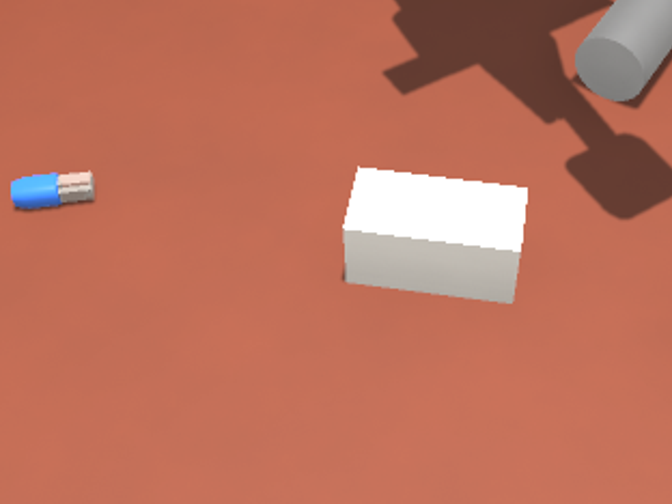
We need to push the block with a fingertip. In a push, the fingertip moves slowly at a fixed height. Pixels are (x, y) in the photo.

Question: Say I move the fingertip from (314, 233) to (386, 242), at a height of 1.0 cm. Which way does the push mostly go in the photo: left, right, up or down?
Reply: right

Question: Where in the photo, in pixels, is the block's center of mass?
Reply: (435, 235)

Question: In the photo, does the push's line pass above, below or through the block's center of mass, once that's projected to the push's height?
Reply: Through it

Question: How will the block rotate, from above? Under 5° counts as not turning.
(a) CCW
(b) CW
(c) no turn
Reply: c
